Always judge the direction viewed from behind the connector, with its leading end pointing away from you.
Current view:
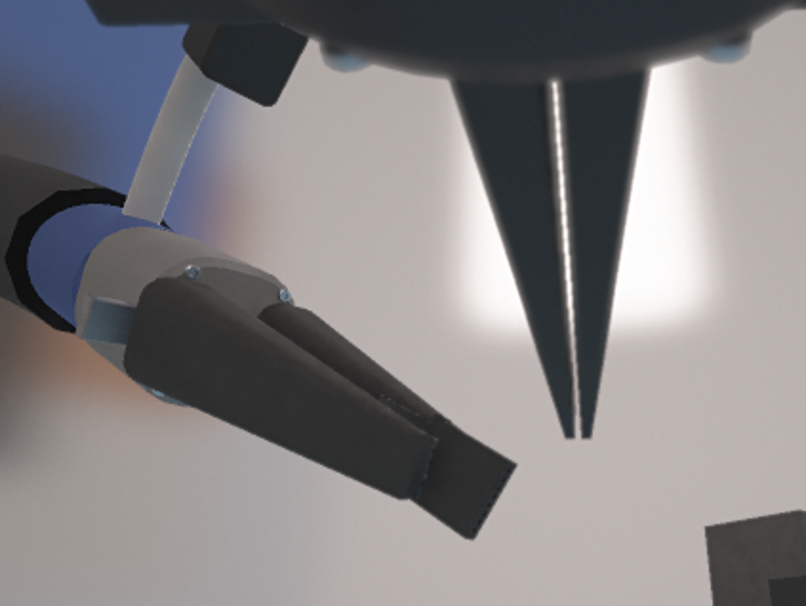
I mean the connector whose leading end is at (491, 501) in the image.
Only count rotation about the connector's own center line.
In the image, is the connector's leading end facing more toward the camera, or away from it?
toward
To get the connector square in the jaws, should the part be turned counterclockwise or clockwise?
clockwise
